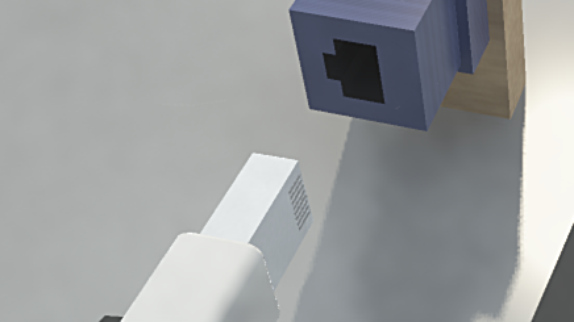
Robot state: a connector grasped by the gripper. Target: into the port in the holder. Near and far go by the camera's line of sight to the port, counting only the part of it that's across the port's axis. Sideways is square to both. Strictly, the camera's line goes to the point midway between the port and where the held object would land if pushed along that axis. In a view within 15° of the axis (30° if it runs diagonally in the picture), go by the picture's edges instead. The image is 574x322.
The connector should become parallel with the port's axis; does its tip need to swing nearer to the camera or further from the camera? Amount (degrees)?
Nearer, 1°
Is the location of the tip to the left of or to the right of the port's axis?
Left
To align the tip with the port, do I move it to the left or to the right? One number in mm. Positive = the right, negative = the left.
0.8
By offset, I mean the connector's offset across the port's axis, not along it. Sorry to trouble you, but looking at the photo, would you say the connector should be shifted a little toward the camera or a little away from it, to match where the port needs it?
away
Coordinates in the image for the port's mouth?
[359, 71]
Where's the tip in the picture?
[284, 186]
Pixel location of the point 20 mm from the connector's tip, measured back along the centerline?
[211, 305]
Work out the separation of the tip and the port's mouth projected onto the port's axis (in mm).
25.0 mm
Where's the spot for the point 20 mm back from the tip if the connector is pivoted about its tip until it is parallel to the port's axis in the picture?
[211, 307]
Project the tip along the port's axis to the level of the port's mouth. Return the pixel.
[357, 64]
